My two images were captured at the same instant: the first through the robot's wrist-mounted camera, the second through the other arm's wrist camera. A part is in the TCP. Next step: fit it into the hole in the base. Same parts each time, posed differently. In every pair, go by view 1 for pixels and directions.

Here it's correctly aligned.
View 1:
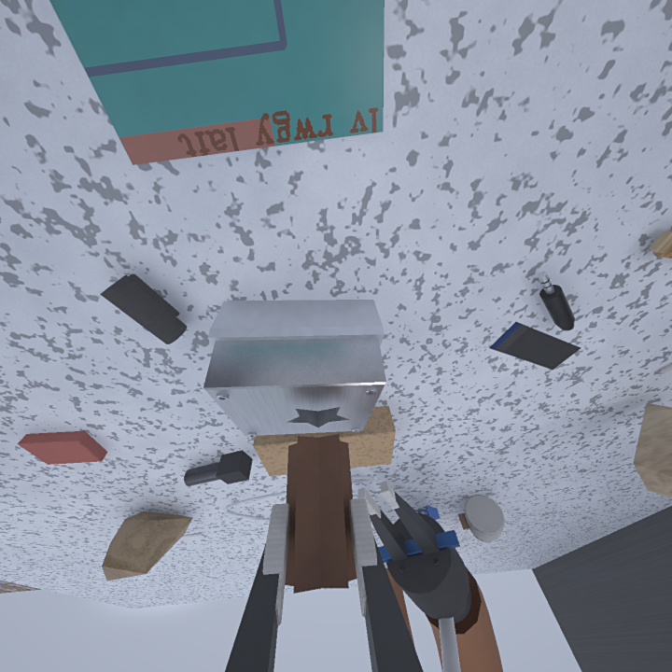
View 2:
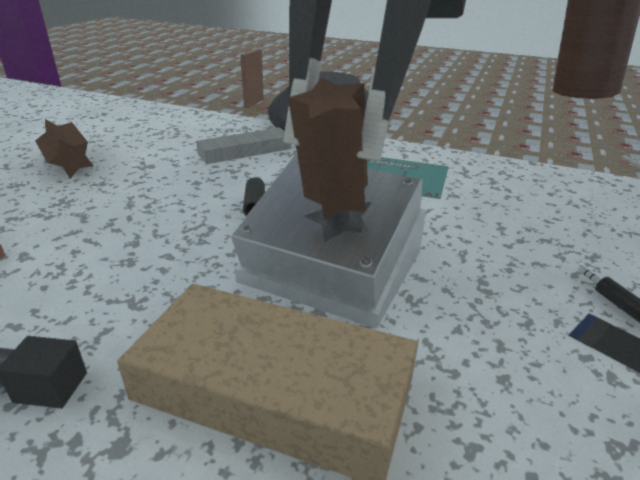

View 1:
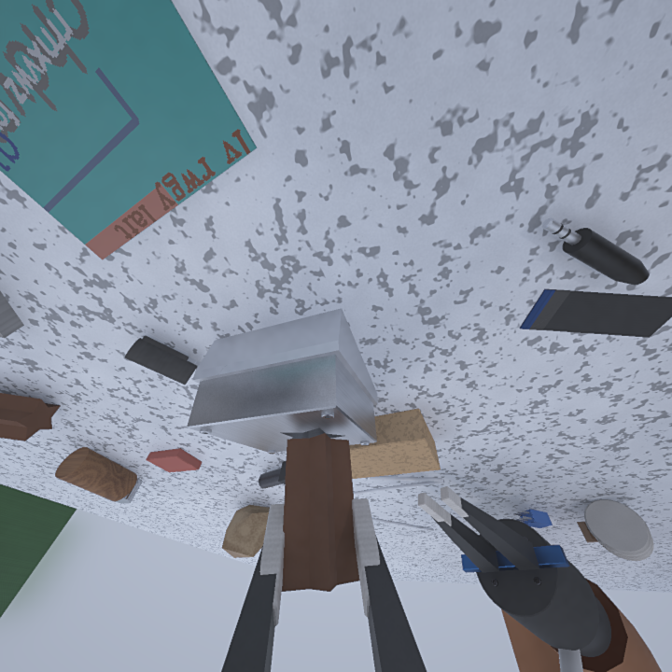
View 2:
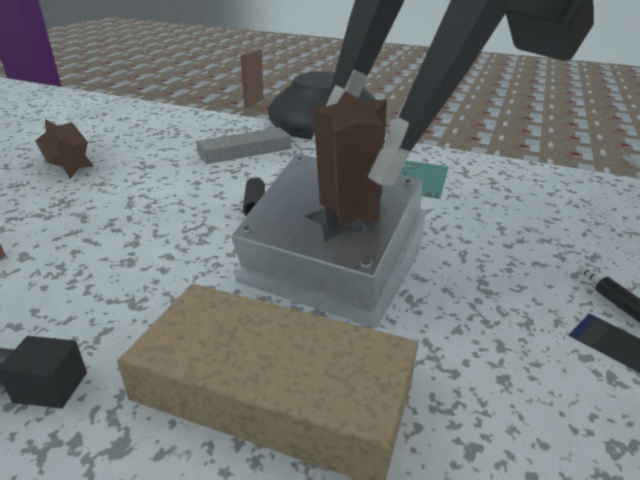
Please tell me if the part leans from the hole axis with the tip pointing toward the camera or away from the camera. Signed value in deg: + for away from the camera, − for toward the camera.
2

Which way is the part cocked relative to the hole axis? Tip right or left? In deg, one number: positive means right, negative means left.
-2

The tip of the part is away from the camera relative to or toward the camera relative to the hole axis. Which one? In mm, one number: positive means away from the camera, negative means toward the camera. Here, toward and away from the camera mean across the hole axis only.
-6

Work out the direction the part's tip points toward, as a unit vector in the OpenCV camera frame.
[-0.06, -0.82, 0.58]

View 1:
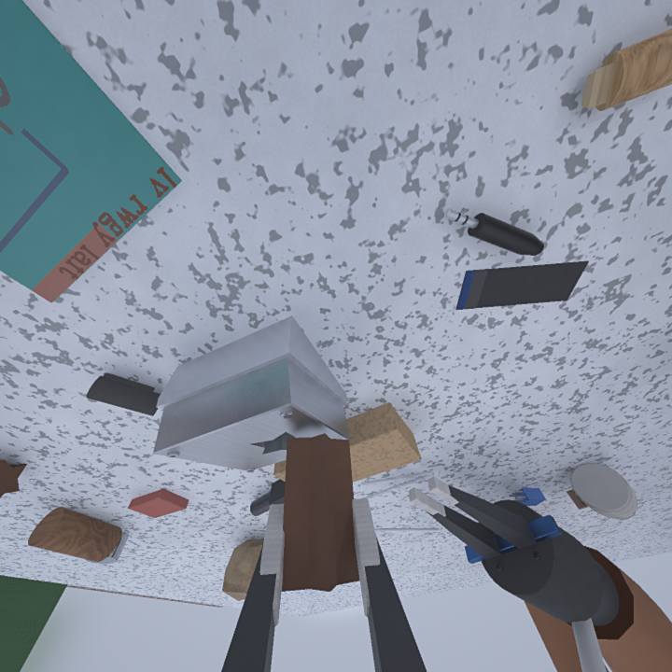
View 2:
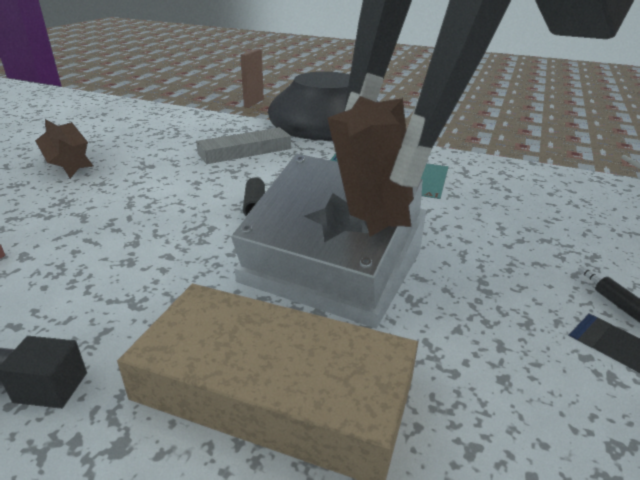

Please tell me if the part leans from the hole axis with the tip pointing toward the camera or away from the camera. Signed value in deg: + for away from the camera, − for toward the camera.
-3

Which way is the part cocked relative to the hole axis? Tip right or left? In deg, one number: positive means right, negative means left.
6

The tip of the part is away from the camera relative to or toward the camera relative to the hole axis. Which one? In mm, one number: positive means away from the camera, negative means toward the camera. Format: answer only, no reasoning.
-12

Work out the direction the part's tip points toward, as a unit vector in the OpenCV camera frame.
[-0.06, -0.82, 0.58]

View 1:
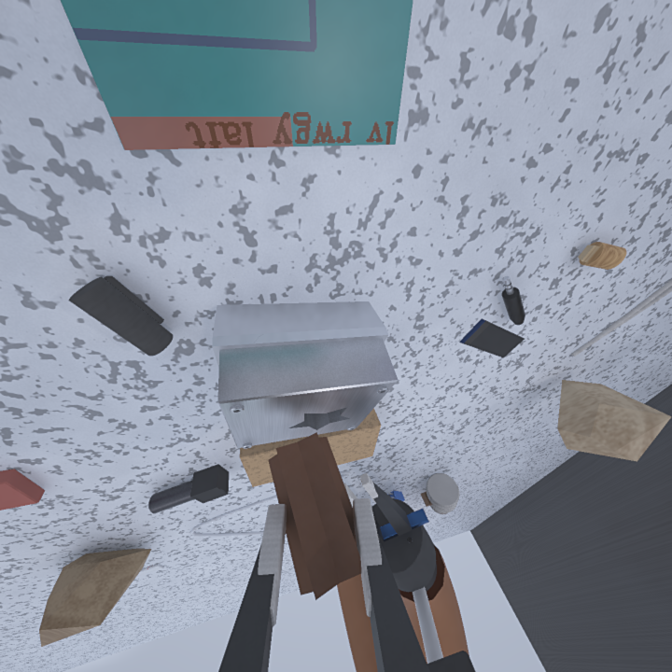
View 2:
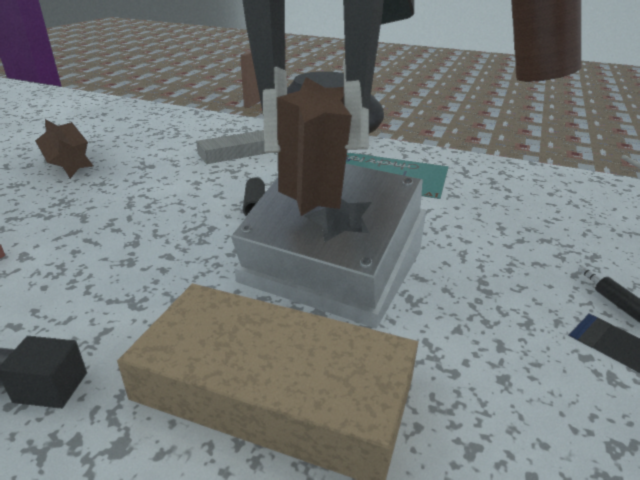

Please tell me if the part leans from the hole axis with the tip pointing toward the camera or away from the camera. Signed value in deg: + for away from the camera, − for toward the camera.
-1

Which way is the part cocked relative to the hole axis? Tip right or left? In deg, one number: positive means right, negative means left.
-10

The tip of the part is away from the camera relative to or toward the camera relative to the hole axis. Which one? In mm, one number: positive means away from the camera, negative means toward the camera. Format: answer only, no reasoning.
-2

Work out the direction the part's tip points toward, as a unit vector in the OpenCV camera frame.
[-0.37, -0.79, 0.49]
